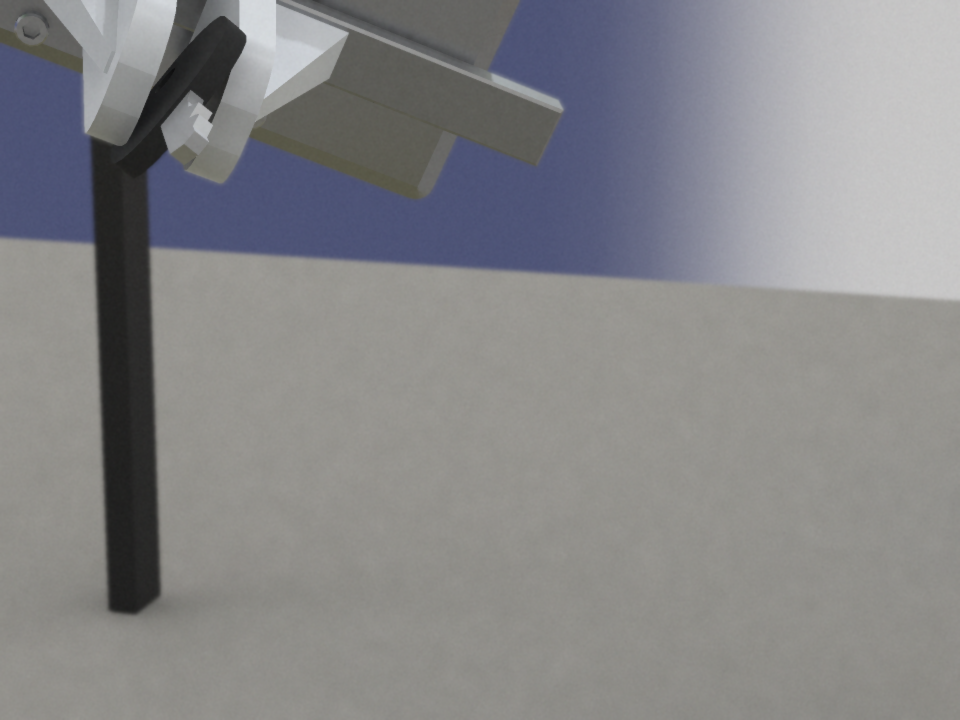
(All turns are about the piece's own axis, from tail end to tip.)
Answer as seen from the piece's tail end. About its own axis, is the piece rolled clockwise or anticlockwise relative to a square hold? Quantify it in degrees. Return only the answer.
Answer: 18° anticlockwise
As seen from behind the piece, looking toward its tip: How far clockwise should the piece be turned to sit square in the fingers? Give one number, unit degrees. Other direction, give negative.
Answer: +18
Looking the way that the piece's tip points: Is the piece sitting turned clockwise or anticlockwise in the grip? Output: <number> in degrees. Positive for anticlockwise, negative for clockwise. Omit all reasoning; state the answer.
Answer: +18
